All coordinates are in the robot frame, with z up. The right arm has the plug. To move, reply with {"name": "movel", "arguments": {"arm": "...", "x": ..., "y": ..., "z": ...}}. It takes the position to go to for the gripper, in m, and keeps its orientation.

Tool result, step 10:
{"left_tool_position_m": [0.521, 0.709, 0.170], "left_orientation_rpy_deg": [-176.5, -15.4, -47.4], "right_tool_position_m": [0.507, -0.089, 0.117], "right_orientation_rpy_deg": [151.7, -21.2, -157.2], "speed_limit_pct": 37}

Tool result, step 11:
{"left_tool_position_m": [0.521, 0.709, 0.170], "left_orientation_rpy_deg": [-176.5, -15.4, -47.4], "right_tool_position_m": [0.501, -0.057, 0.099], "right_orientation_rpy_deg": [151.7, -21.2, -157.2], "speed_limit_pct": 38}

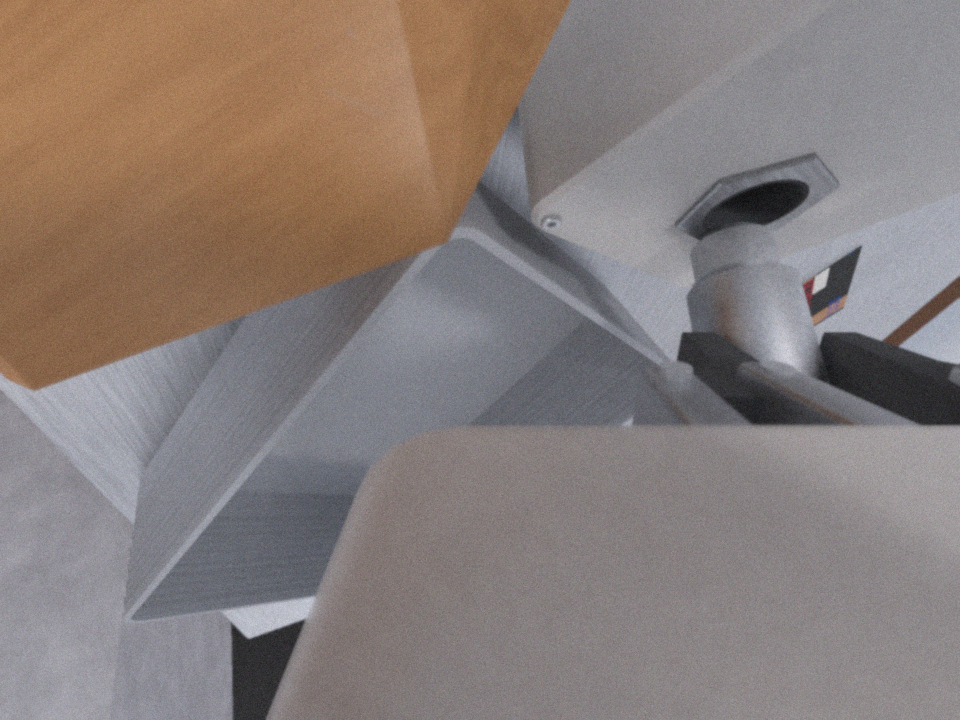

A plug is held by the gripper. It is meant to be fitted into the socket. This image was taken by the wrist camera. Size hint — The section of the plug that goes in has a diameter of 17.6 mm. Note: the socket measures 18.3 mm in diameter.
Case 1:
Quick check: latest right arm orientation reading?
[151.7, -21.2, -157.2]
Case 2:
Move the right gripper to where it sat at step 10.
{"name": "movel", "arguments": {"arm": "right", "x": 0.507, "y": -0.089, "z": 0.117}}
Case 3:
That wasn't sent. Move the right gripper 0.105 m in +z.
{"name": "movel", "arguments": {"arm": "right", "x": 0.501, "y": -0.057, "z": 0.204}}
